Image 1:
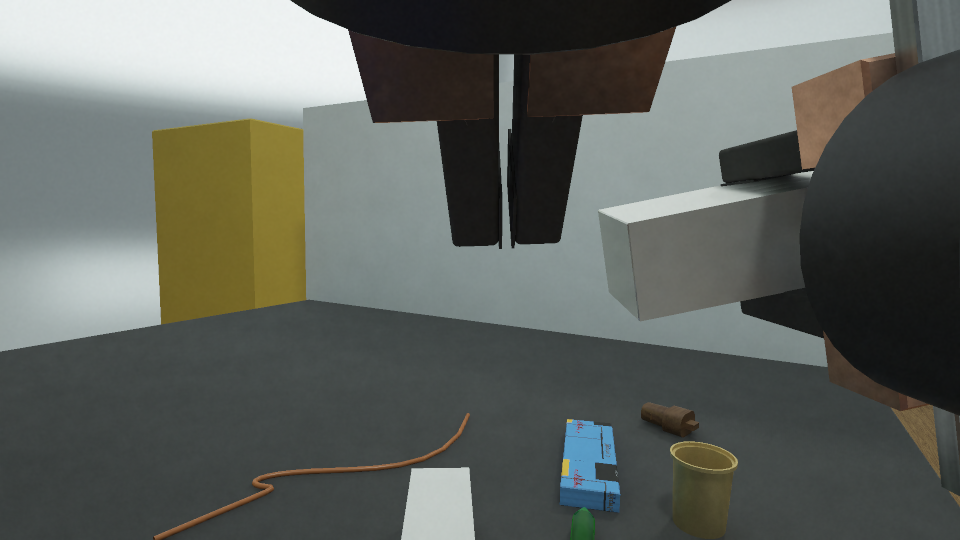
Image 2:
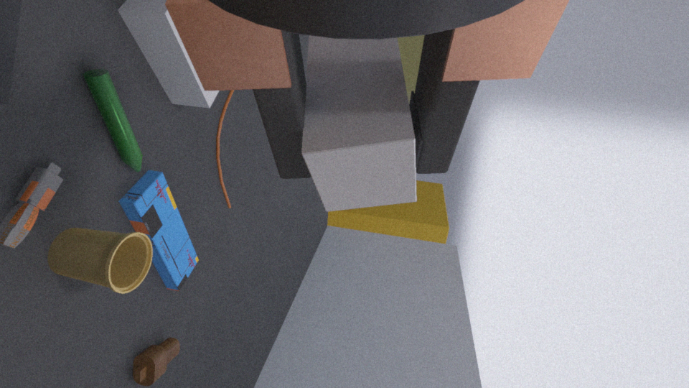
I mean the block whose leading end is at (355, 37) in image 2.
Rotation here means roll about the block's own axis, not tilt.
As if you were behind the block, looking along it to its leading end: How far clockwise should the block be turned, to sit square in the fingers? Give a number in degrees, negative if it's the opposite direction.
+8
